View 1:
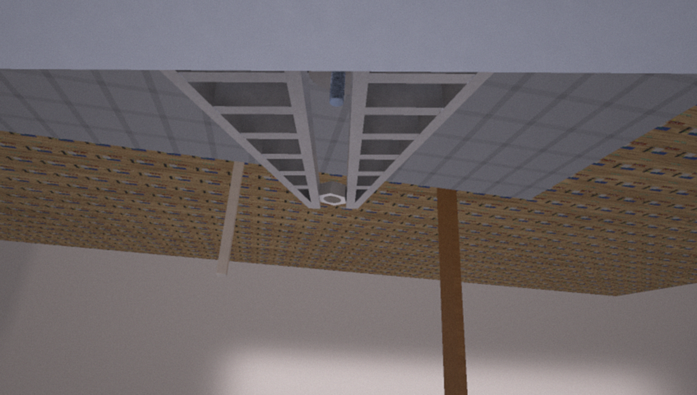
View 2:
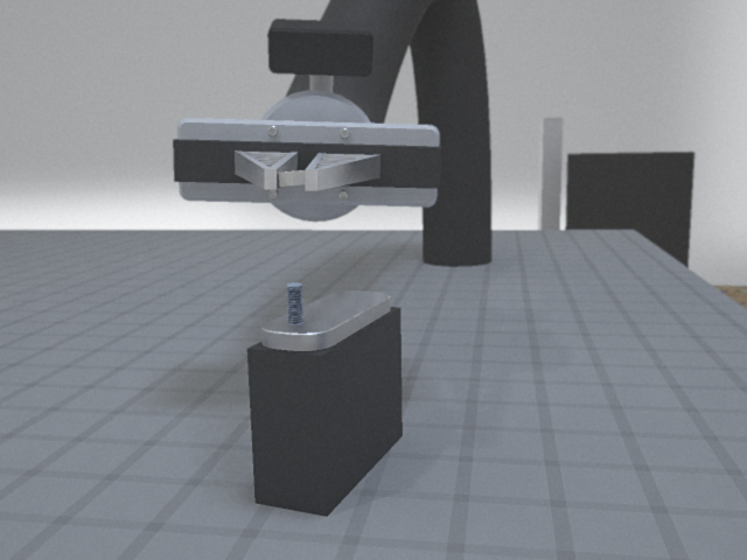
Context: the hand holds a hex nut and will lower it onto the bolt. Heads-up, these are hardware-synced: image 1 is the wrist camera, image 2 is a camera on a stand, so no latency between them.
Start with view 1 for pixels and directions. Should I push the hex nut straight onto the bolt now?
No. Tilt the hex nut's rear end 3° right, pivoting on its leading end. Move the hex nut 1 mm left and 1 mm to the near side. Then push it straight on.

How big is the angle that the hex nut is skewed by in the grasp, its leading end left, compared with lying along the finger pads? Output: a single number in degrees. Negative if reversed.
-6

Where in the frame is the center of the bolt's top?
[336, 102]

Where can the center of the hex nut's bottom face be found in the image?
[333, 187]

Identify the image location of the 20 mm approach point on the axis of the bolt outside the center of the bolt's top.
[333, 146]

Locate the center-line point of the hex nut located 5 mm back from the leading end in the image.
[332, 199]

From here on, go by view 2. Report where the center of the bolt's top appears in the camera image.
[294, 284]

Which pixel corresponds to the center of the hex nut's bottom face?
[293, 185]

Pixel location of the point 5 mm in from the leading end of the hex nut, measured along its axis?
[291, 171]

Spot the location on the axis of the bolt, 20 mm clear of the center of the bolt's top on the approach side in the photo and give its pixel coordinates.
[292, 230]

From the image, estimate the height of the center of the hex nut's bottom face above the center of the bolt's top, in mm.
36 mm

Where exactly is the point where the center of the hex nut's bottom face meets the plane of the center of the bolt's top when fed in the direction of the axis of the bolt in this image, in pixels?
[297, 285]

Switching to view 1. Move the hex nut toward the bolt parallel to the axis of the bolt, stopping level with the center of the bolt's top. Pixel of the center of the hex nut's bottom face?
[339, 104]

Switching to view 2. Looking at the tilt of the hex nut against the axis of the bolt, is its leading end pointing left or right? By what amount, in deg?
Right, 3°
